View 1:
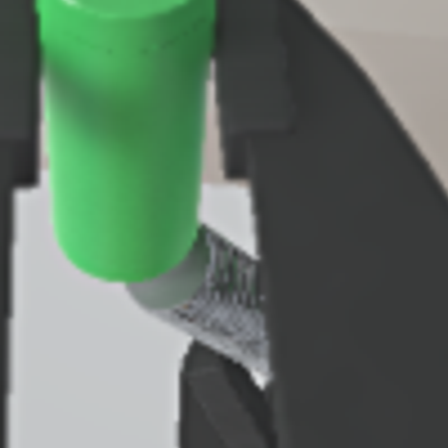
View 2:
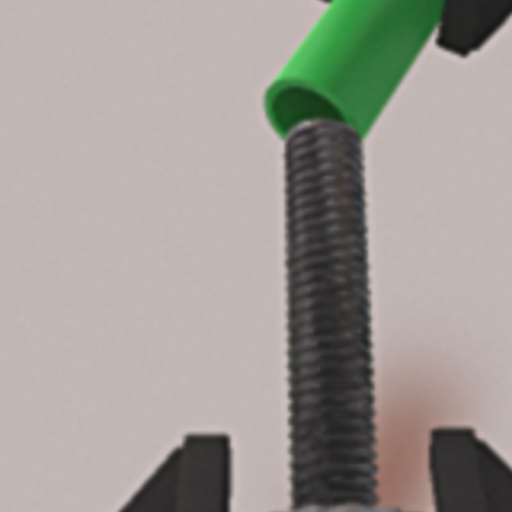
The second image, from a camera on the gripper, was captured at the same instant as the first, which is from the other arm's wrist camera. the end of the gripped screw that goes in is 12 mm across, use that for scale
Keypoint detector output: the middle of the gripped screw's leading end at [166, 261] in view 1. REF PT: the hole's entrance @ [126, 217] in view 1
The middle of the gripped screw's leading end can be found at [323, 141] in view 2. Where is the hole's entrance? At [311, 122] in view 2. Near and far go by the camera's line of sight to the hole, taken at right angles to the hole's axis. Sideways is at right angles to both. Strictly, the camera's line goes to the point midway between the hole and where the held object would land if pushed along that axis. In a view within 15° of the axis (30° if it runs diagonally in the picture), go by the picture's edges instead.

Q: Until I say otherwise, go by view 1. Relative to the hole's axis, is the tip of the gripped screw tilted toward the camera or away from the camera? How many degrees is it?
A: toward, 11°
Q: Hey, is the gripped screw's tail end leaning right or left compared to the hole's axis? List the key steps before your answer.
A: Tip at [166, 261]
20 mm back along its center line: [238, 305]
If it were straight, that would be at [163, 339]
The difference has a component of 74.2 px right
At about 8.19 px/mm, that's 74.2 / 8.19 = 9.1 mm
Its tail end leans asin(9.1 / 20) = 27° that way, so its tip points left
Answer: right
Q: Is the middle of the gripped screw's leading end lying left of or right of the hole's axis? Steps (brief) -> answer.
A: Tip at [166, 261], hole at [126, 217]
Gap along the axis ≈ 5.2 mm
Pushed straight in, it lands at [167, 239]
Its miss has a component of 42.1 px right
Scale that way ≈ 9.06 px/mm
Offset = 42.1 / 9.06 = 4.6 mm
Answer: right
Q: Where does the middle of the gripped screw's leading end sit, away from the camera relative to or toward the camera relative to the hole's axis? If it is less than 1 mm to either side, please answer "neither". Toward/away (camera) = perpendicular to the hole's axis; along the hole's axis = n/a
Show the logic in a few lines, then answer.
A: View 1: tip at [166, 261], hole at [126, 217]
View 2: tip at [323, 141], hole at [311, 122]
Let g be the gap along the axis, d the offset away from view 1's camera, and s the offset to the right in view 1
s ≈ 4.6 mm
In view 1 it looks 5.0 mm out along the axis: 0.49 g - 0.87 d + 0.02 s = 5.0
In view 2 it looks 1.2 mm out along the axis: 0.78 g + 0.57 d - 0.27 s = 1.2
Solving: g = 5.1 mm, d = -2.7 mm
Answer: toward
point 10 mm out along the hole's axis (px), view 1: [125, 260]
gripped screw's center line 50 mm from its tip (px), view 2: [333, 458]
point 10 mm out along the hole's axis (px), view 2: [281, 165]
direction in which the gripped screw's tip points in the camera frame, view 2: [-0.06, -0.93, 0.37]
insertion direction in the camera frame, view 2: [0.39, -0.77, 0.51]
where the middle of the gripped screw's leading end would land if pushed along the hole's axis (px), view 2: [338, 119]
